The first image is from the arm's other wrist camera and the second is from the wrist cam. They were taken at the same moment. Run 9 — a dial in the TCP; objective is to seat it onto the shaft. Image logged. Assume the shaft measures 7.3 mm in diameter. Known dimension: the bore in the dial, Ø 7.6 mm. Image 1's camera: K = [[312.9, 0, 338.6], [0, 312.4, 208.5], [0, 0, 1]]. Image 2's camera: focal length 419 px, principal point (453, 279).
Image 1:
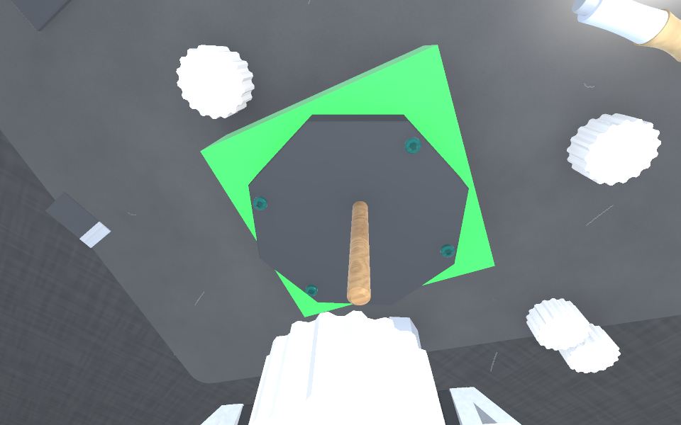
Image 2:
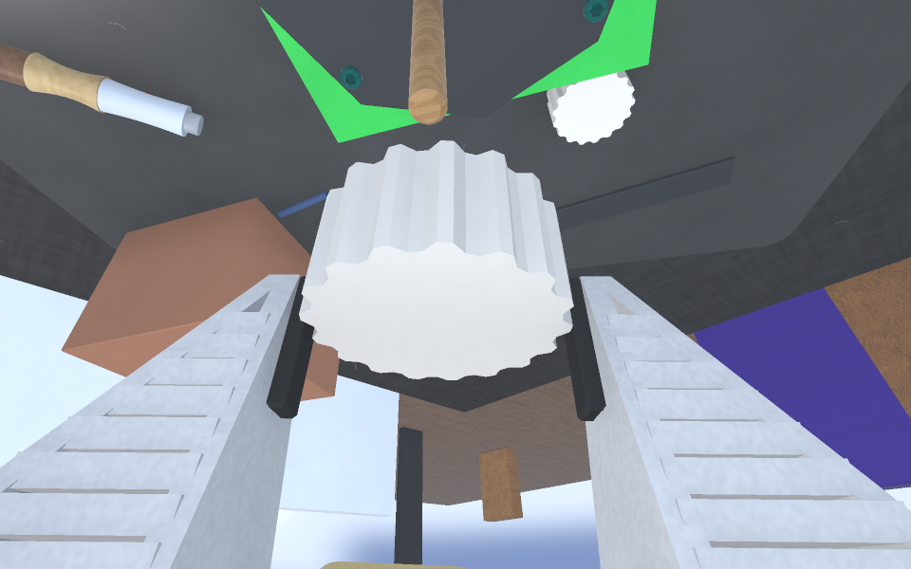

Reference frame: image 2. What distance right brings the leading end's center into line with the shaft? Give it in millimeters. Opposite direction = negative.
-1.9

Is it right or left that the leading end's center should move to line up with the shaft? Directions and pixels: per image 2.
Left

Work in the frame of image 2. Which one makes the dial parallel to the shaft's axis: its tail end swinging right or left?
Right

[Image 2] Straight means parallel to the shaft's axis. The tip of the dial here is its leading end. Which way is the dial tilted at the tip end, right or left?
Right

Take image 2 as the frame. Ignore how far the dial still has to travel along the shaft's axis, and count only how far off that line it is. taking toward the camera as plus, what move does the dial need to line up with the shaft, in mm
+4.5 mm

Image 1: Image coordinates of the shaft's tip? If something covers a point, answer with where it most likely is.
(358, 299)

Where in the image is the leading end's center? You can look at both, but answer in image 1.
(346, 370)

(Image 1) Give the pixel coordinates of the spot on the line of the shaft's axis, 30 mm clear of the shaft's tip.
(357, 398)

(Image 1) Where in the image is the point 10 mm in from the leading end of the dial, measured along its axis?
(346, 418)

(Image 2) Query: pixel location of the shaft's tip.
(428, 111)

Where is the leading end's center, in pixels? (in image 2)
(440, 237)

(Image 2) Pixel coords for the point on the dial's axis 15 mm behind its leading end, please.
(437, 321)

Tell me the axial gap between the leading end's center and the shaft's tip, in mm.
26.8 mm

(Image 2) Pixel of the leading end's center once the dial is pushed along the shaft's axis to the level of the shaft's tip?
(438, 132)

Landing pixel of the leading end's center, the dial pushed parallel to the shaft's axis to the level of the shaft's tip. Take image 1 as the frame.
(350, 288)

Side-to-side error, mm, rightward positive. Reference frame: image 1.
-2.4 mm

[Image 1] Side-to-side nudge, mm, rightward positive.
2.4 mm

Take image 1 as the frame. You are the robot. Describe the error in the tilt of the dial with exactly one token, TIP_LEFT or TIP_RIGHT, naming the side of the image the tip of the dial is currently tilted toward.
TIP_LEFT

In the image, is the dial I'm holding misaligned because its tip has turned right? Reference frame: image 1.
No
